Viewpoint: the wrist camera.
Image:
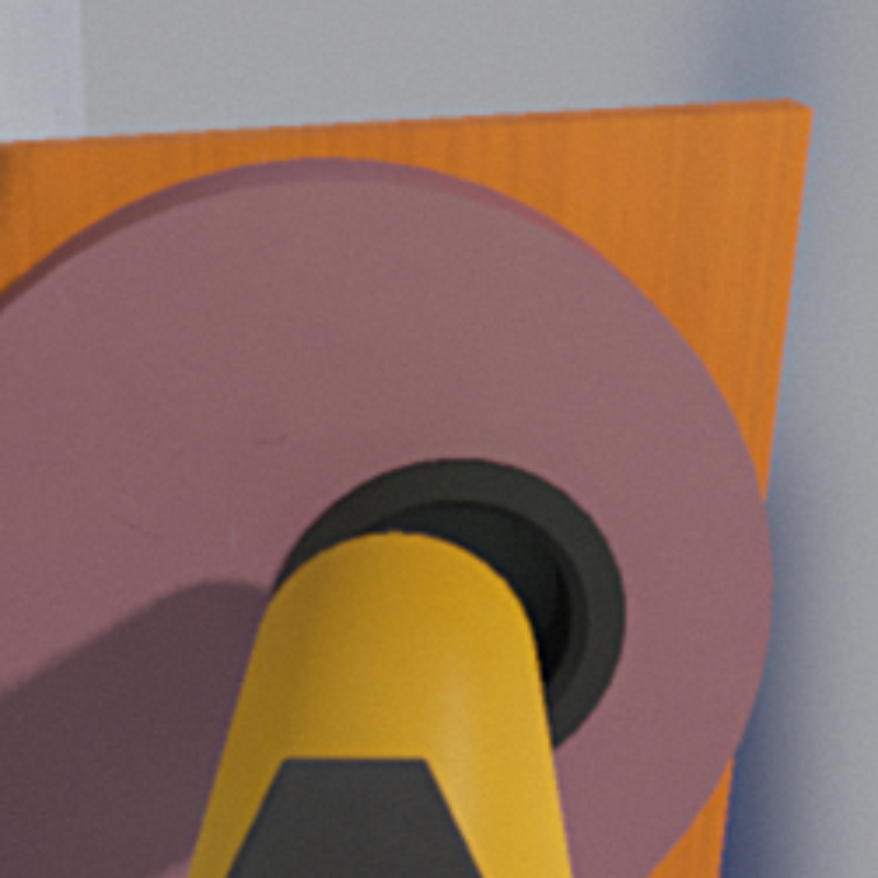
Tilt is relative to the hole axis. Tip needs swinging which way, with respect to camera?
Toward the camera.

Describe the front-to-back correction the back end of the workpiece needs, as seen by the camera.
Leaning away from the camera

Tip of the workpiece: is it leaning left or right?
Right.

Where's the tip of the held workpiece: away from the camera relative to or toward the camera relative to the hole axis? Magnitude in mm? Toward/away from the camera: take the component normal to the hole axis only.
11 mm toward

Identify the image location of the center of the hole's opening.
x=446, y=634

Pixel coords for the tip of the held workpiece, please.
x=392, y=670

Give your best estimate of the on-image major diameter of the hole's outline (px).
258

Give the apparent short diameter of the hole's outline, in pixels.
229

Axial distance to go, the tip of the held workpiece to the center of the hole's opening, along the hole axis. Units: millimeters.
31 mm

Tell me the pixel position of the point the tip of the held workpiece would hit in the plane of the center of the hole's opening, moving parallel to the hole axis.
x=372, y=580

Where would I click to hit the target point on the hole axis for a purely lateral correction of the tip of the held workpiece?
x=474, y=728
